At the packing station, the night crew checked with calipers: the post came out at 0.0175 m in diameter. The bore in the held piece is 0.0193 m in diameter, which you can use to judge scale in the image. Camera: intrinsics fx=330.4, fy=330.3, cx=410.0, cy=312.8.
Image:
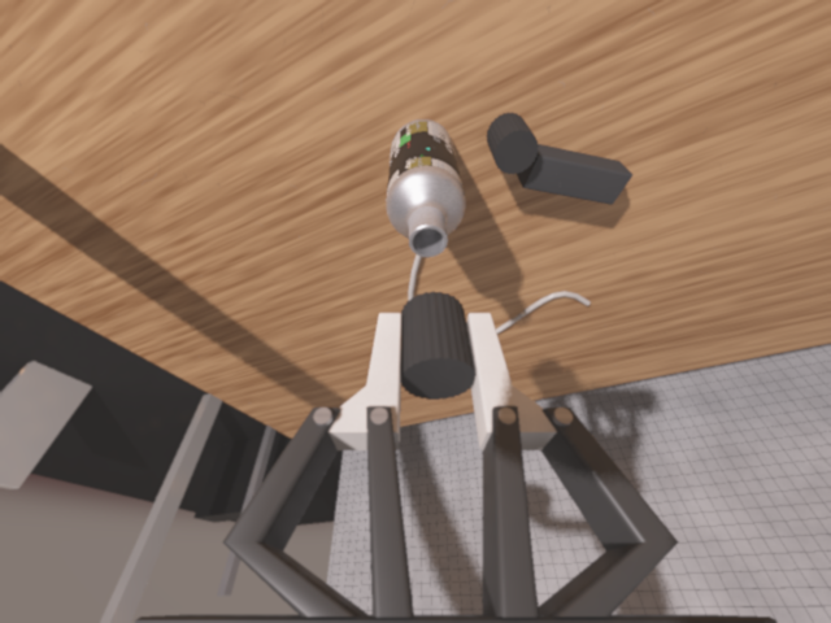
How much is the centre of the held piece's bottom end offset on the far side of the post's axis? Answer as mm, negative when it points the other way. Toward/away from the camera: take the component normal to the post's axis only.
4
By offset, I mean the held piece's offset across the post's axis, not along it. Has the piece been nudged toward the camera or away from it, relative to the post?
Away from it
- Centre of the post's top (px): (428, 242)
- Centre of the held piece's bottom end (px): (432, 315)
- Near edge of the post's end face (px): (427, 225)
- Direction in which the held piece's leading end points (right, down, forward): [-0.02, -0.72, 0.70]
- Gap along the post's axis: 40 mm
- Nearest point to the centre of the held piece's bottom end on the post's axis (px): (432, 306)
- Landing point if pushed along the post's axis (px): (428, 250)
